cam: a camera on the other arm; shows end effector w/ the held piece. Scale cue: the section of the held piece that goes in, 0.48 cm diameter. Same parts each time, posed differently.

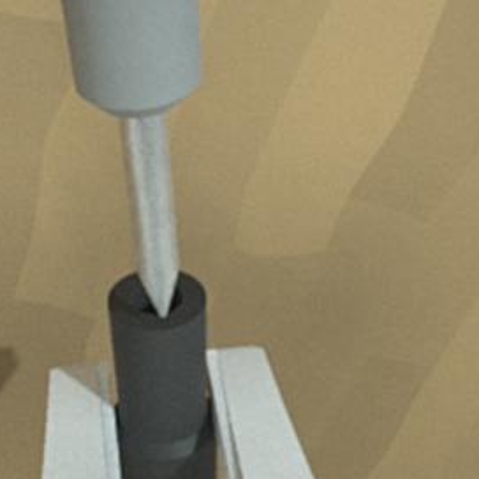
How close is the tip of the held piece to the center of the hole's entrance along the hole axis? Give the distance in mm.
2.1 mm

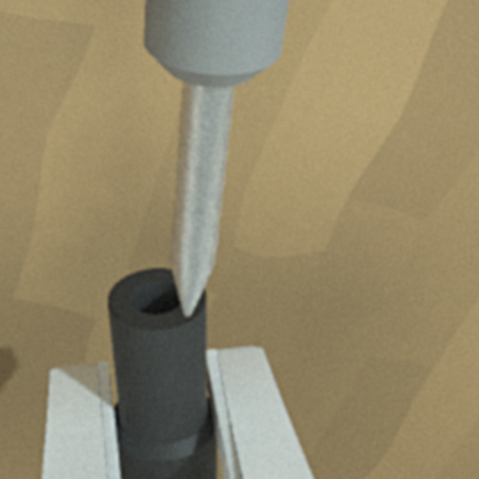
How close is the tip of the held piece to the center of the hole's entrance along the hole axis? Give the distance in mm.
6.6 mm

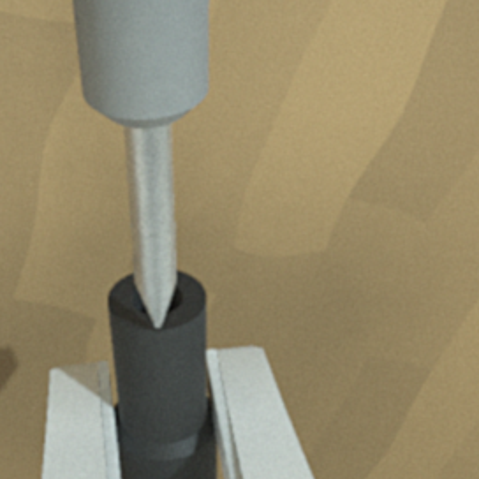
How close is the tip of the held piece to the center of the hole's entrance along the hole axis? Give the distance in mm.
1.1 mm

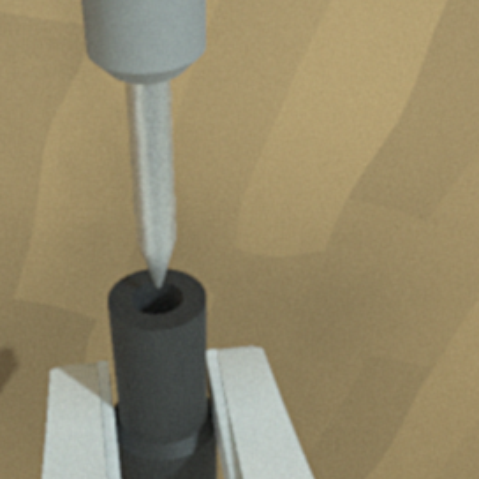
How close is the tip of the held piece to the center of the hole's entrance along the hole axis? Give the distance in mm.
1.9 mm

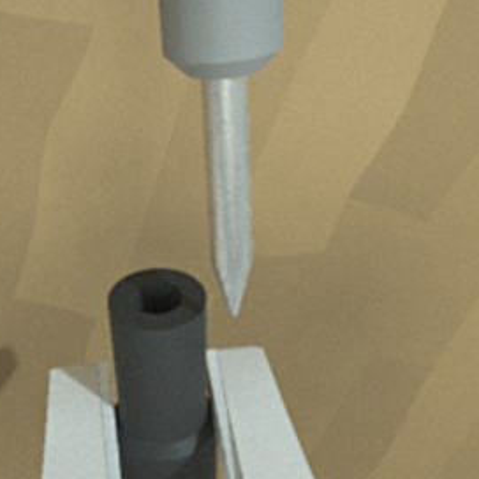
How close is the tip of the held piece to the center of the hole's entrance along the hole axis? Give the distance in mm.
2.4 mm

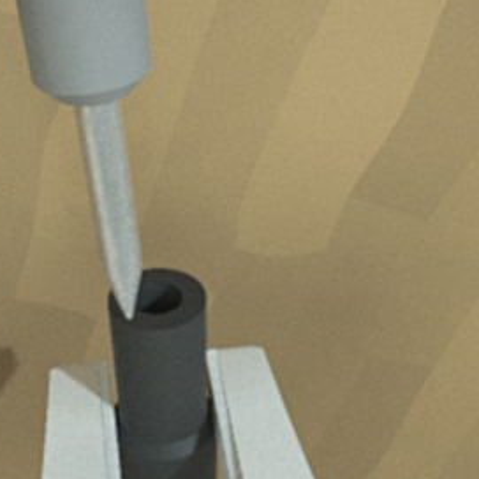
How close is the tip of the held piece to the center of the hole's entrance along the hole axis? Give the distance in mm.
1.3 mm

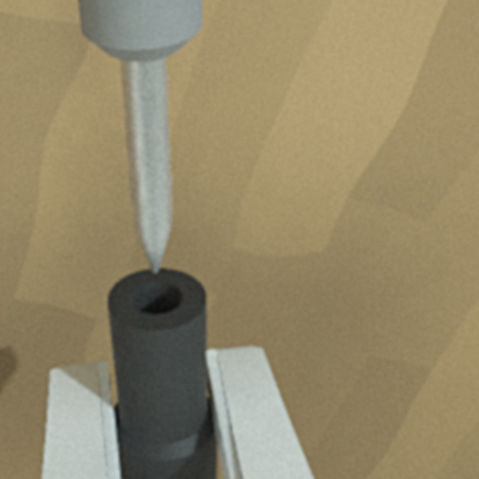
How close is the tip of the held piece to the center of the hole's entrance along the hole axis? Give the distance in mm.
4.2 mm

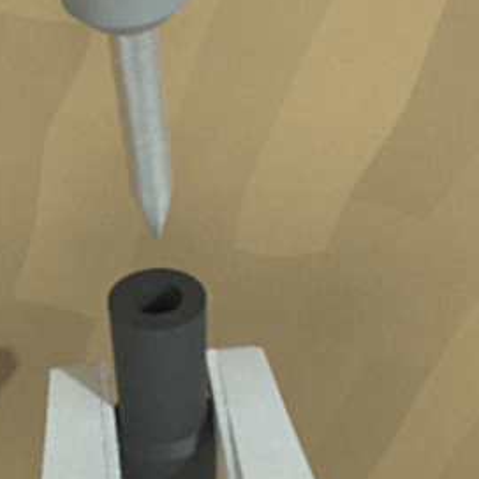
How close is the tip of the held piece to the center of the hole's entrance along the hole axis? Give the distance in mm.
9.7 mm
